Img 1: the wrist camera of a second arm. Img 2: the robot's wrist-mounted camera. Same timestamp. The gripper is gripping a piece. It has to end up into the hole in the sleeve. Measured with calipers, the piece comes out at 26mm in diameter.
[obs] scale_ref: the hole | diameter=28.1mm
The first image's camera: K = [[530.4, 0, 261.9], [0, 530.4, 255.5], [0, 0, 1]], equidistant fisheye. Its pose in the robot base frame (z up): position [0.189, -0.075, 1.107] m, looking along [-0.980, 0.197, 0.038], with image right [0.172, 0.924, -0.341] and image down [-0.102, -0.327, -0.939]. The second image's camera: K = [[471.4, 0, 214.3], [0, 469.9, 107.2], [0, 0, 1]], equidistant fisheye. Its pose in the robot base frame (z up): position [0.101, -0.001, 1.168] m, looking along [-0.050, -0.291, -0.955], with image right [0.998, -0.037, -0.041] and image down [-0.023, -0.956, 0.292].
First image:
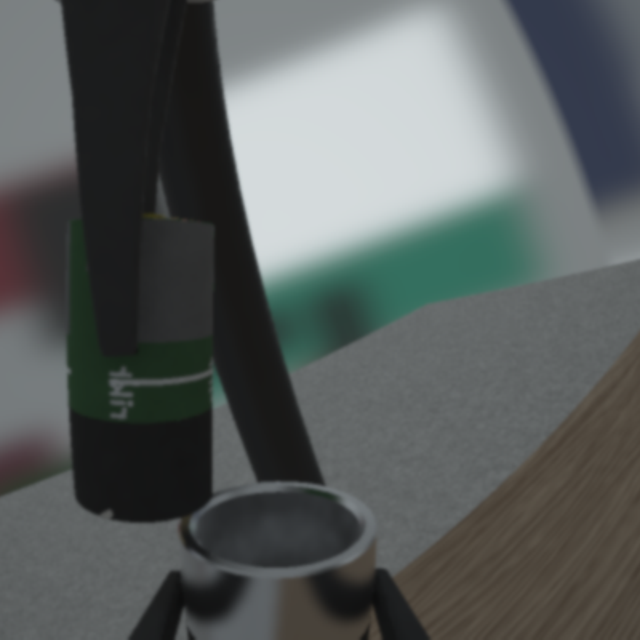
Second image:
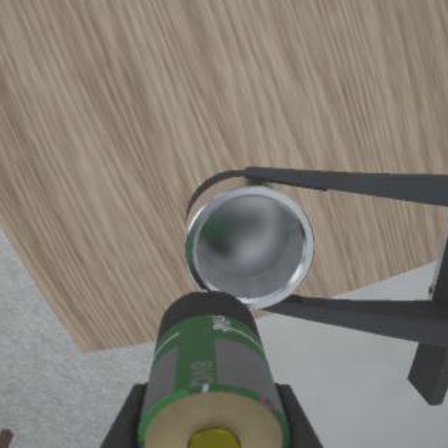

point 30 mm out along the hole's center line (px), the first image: (276, 352)
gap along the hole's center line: 1 mm
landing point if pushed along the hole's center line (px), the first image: (144, 499)
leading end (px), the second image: (208, 333)

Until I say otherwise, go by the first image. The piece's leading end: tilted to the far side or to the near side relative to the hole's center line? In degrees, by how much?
near side, 1°

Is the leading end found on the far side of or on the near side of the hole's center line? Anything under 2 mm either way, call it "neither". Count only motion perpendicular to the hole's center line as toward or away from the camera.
far side

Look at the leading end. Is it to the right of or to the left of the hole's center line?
left

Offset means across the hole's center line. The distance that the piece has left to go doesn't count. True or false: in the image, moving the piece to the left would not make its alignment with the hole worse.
False
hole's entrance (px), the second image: (250, 250)
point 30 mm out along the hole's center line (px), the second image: (270, 290)
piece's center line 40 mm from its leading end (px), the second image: (212, 415)

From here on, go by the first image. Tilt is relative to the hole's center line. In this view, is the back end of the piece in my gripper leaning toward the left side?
No
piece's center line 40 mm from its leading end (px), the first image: (139, 279)
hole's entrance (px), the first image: (277, 521)
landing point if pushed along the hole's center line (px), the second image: (207, 331)
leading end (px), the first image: (143, 493)
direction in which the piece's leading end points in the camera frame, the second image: [-0.03, 0.06, 1.00]
